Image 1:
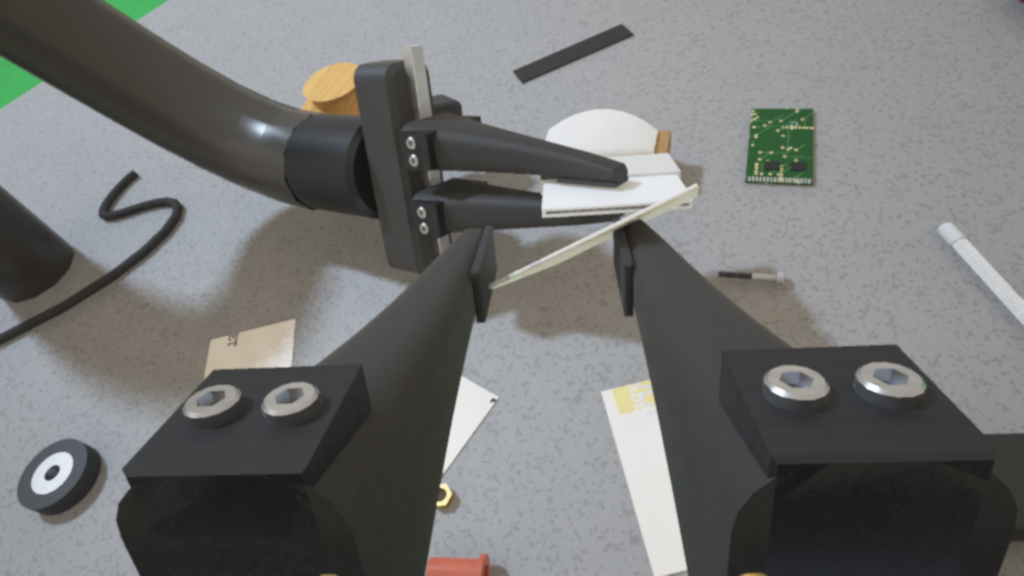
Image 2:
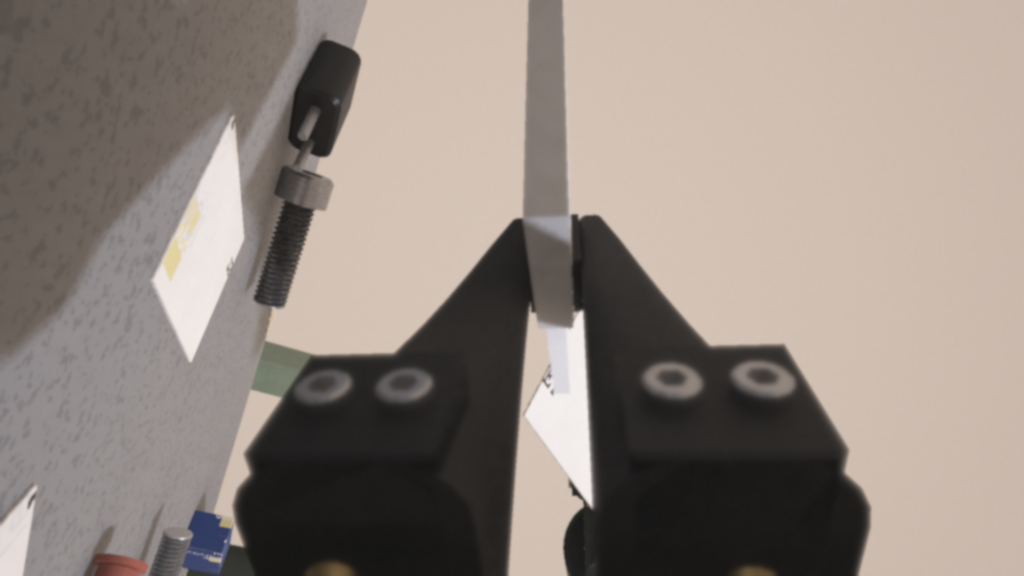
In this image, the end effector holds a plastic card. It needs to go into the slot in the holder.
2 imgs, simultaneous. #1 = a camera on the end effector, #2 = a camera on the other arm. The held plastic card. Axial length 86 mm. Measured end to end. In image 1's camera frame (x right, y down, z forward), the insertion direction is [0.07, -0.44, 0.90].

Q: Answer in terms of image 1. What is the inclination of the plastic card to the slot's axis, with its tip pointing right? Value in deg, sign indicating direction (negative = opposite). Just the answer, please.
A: 6.6

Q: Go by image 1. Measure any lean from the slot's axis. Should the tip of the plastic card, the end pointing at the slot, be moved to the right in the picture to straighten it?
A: No

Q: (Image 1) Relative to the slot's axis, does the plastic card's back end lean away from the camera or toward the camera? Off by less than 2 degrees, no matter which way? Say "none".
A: Toward

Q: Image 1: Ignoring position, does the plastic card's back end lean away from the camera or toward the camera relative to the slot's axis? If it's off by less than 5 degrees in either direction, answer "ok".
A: Toward

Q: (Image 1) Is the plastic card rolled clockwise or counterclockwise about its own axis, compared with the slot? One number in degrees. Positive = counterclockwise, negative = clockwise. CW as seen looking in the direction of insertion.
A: 24.9

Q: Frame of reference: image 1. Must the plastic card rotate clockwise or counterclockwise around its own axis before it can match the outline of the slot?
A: Clockwise

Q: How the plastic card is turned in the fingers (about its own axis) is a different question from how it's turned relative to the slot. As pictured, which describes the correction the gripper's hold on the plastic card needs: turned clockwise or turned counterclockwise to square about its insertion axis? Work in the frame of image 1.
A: It needs to be turned clockwise.

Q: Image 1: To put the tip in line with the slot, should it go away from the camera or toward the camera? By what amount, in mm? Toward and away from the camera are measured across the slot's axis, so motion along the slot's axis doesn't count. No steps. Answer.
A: 0 mm

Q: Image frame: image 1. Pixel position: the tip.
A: [622, 231]

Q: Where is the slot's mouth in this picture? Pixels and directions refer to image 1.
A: [616, 208]

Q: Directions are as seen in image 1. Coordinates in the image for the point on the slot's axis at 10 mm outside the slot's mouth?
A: [619, 217]

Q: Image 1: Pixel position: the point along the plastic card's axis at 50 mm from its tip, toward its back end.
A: [601, 237]

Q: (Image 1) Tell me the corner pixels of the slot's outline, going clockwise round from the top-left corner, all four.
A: [548, 211], [686, 202], [686, 206], [548, 214]

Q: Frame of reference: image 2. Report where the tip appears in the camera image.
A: [562, 340]

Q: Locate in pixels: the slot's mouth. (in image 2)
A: [560, 296]

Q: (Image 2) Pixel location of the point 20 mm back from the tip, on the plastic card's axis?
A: [584, 377]

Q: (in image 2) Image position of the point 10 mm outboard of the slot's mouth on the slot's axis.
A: [561, 315]

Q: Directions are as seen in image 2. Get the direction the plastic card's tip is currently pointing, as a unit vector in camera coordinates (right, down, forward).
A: [-0.40, -0.66, -0.64]

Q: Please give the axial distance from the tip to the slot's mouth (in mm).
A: 24 mm

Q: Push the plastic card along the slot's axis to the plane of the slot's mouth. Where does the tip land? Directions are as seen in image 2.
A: [559, 296]

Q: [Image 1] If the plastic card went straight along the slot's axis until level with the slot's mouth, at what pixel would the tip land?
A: [616, 209]
